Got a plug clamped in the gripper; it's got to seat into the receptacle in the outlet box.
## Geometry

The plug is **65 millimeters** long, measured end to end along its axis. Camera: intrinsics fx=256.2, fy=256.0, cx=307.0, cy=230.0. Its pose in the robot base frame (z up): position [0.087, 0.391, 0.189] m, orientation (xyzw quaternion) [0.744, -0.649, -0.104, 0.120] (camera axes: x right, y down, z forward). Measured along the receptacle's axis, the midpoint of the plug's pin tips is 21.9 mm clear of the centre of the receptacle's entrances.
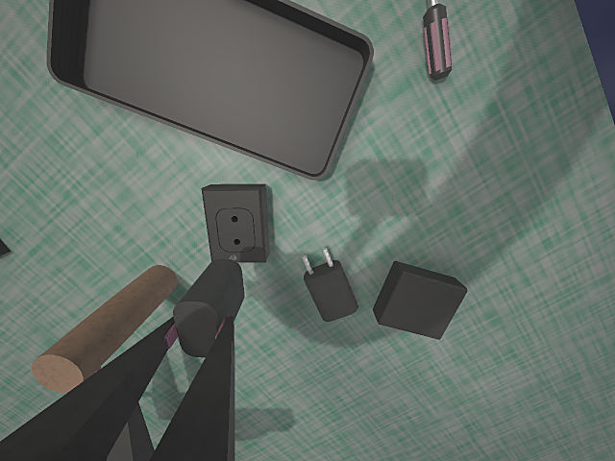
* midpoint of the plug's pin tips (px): (235, 268)
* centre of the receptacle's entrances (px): (235, 230)
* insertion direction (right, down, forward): [0.00, -0.31, 0.95]
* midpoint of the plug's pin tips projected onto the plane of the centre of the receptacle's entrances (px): (242, 256)

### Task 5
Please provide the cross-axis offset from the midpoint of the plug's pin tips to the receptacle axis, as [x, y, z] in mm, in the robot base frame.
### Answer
[21.6, 6.4, 0.0]

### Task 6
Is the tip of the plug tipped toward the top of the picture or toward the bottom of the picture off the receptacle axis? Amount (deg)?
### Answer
3 deg up

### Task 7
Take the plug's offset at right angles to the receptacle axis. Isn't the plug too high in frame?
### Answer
No

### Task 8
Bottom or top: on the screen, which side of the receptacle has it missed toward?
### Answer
bottom

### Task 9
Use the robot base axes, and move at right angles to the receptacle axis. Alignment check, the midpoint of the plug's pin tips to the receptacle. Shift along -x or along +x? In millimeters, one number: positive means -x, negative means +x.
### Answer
-21.6

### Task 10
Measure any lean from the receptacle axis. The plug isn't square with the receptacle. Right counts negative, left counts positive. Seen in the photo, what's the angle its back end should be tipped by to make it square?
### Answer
-2°

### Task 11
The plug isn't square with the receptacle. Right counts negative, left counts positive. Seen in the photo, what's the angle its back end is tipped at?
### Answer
2°

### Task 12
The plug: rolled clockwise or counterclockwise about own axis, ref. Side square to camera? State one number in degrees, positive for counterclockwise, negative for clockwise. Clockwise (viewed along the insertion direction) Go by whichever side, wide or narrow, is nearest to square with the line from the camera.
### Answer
32

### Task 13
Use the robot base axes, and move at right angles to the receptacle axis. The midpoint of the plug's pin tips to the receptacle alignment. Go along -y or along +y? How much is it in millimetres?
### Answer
6.4 mm +y
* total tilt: 3 deg
